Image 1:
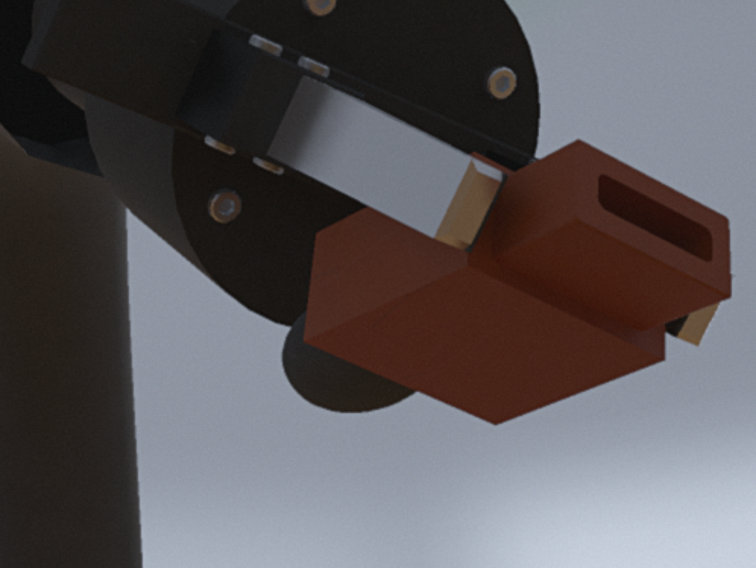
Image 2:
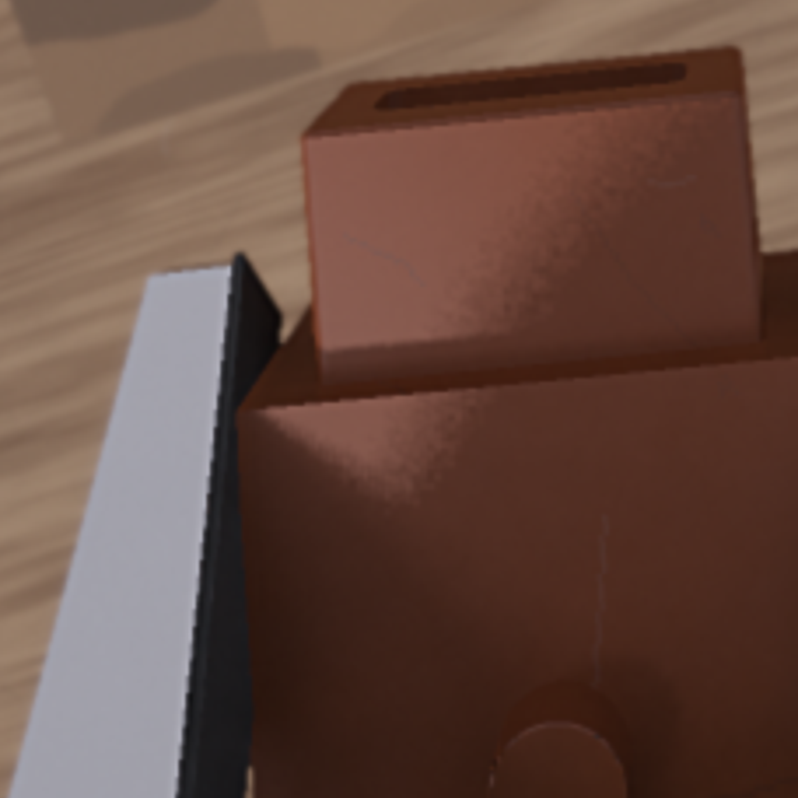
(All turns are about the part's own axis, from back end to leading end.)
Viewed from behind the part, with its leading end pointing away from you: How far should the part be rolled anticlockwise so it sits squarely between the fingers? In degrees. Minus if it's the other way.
-4
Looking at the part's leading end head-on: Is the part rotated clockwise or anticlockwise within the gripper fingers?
clockwise
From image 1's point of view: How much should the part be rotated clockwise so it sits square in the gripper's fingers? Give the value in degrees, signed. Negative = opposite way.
-4
